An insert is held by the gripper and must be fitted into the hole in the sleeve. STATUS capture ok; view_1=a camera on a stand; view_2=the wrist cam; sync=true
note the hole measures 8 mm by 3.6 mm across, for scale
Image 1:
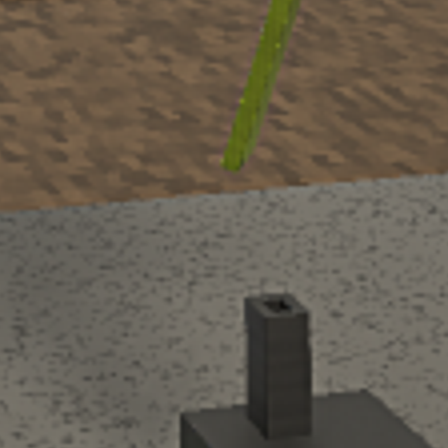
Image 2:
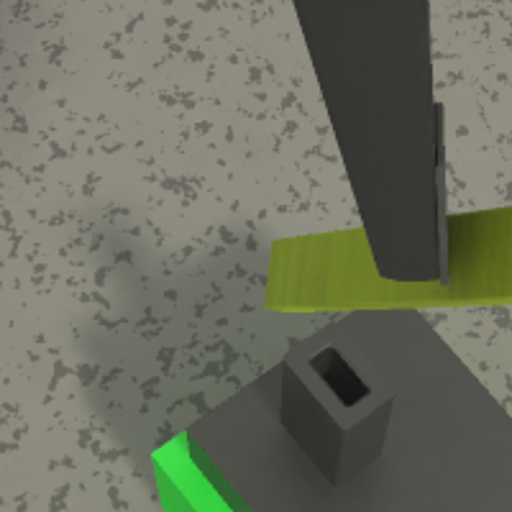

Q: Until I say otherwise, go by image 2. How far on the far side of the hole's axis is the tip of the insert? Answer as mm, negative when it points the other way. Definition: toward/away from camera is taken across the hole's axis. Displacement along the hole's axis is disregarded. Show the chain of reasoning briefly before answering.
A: Image 2: tip at (281, 276), hole at (339, 374)
Image 1: tip at (236, 158), hole at (277, 304)
Let g be the gap along the axis, d the offset away from image 2's camera, and s the offset to the right in image 2
s ≈ -7.7 mm
In image 2 it looks 10.0 mm out along the axis: 0.38 g + 0.93 d + 0.05 s = 10.0
In image 1 it looks 26.1 mm out along the axis: 0.95 g + 0.28 d - 0.12 s = 26.1
Solving: g = 26.4 mm, d = 0.4 mm
Final answer: +0.4
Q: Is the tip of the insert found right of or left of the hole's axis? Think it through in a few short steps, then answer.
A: Tip at (281, 276), hole at (339, 374)
Gap along the axis ≈ 26.3 mm
Pushed straight in, it lands at (278, 367)
Its miss has a component of 61.6 px left
Scale that way ≈ 8.05 px/mm
Offset = 61.6 / 8.05 = 7.7 mm
Final answer: left
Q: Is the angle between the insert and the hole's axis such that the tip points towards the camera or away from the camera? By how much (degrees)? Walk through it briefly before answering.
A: Tip at (281, 276)
30 mm back along its center line: (410, 264)
If it were straight, that would be at (286, 133)
The difference has a component of 96.3 px towards the camera
At about 9.5 px/mm, that's 96.3 / 9.5 = 10.1 mm
Its top leans asin(10.1 / 30) = 20° that way, so its tip points away from the camera
Final answer: away, 20°
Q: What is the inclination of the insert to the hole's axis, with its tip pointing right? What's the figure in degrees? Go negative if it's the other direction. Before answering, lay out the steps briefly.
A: Tip at (281, 276)
30 mm back along its center line: (410, 264)
If it were straight, that would be at (286, 133)
The difference has a component of 134.2 px right
At about 10.99 px/mm, that's 134.2 / 10.99 = 12.2 mm
Its top leans asin(12.2 / 30) = 24° that way, so its tip points left
Final answer: -24
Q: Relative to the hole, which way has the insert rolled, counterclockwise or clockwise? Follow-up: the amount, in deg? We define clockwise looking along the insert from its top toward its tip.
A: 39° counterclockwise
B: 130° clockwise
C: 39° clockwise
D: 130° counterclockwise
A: C
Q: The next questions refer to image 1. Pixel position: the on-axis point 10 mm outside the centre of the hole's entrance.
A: (276, 251)
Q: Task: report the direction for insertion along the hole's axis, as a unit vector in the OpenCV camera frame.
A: [0.02, 0.98, 0.20]
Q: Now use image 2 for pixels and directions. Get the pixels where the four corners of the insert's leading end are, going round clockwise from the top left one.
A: (271, 238), (299, 243), (291, 313), (262, 309)
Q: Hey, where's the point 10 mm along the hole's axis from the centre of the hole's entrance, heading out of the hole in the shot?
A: (343, 343)
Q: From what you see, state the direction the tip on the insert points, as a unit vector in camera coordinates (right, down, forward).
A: [-0.57, 0.06, 0.82]
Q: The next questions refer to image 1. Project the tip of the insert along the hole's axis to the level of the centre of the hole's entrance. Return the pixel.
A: (239, 299)
